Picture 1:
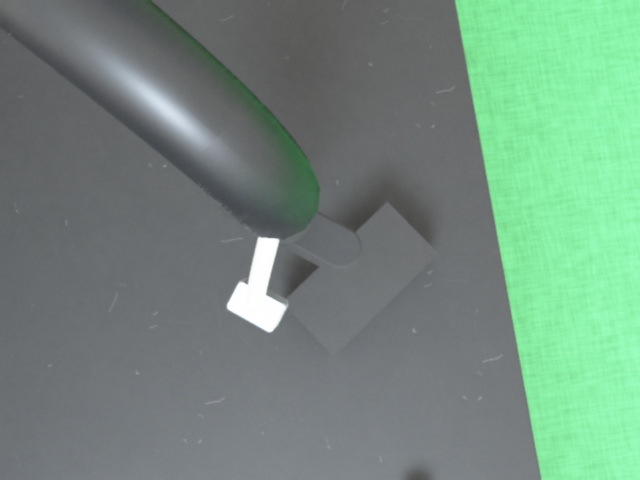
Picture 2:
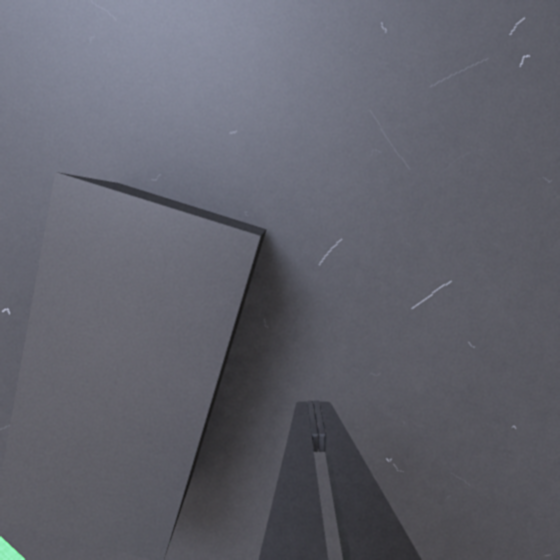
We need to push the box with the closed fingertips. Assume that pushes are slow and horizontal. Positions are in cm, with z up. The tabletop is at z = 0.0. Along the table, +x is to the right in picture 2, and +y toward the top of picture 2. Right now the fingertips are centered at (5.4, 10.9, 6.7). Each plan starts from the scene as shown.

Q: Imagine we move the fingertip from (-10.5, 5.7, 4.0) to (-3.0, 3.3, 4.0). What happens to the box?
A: It slides, and turns counterclockwise by about 25° (seen from above).

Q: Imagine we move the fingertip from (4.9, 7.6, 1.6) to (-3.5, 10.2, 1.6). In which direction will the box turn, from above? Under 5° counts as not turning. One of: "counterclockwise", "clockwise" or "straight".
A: clockwise

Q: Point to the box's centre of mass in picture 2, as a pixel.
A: (139, 363)
